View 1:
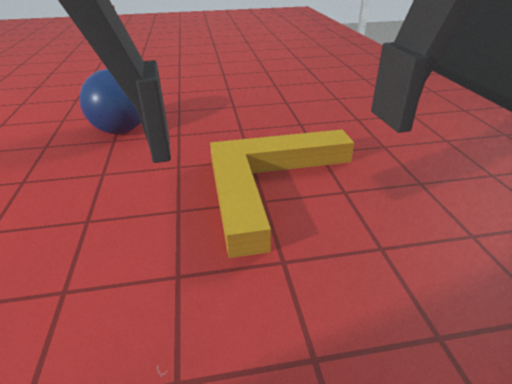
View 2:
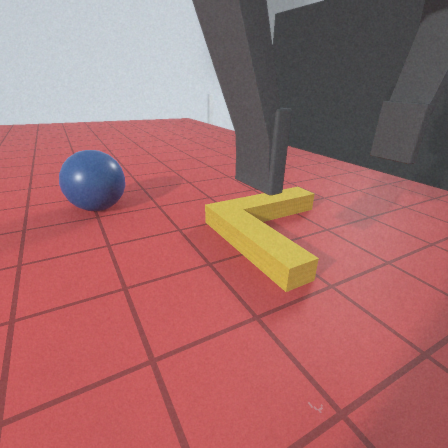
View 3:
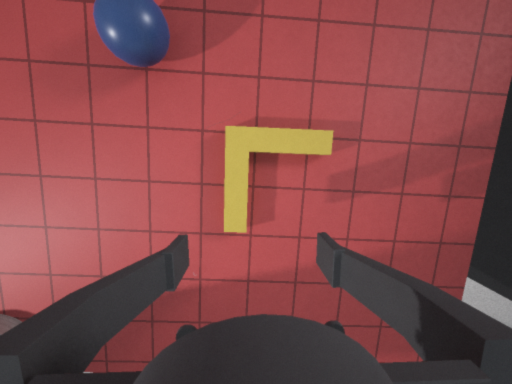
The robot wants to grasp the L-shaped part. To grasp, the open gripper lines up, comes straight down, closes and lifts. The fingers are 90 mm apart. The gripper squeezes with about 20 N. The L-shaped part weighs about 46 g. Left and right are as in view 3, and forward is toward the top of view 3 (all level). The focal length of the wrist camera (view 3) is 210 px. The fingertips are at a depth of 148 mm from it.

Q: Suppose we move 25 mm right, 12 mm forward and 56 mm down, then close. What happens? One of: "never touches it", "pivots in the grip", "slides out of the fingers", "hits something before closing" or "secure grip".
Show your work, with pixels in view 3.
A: Open fingertips: (231, 212) and (324, 211)
Their height above the table: 6 mm
Way in: a finger hits the L-shaped part at (229, 203).
Answer: hits something before closing

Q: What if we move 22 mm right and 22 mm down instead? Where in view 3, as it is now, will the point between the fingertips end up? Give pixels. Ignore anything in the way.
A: (279, 237)

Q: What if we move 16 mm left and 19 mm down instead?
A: (232, 238)

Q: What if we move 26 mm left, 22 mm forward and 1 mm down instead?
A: (216, 218)

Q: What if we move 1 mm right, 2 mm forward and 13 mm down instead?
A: (253, 239)
